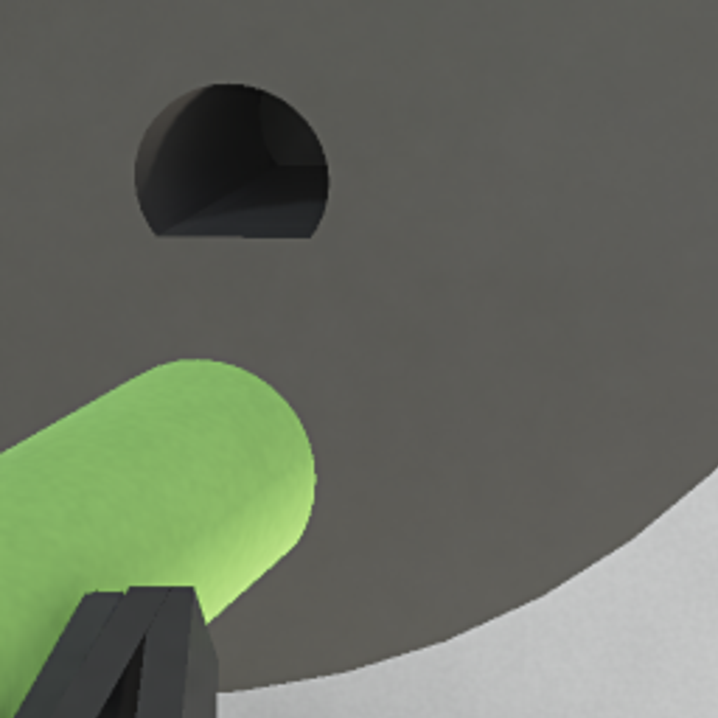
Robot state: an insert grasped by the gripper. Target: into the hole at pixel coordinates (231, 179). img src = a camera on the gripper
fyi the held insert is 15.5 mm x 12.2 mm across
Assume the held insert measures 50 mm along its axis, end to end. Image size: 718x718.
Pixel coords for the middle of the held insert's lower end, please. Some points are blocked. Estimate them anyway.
(206, 471)
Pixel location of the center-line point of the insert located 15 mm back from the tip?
(73, 567)
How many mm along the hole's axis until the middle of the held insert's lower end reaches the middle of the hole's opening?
36.2 mm
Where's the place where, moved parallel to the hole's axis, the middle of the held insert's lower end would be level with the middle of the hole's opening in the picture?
(401, 293)
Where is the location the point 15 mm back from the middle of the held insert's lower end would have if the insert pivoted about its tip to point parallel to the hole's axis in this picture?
(84, 583)
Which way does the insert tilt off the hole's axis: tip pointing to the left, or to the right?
right
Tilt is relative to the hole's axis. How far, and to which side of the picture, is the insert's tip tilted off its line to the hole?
2.3° to the right
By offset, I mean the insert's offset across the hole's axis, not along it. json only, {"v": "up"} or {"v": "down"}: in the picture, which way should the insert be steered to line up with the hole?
{"v": "up"}
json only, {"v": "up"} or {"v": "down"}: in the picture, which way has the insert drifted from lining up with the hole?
{"v": "down"}
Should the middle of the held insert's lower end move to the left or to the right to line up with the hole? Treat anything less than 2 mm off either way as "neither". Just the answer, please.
left
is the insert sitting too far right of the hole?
yes
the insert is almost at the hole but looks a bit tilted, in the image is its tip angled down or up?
its tip is angled down.
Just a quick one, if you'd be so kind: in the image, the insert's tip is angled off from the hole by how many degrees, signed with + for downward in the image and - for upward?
+3.5°
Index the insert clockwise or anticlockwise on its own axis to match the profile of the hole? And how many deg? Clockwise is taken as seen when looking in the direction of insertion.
clockwise, 0.8°
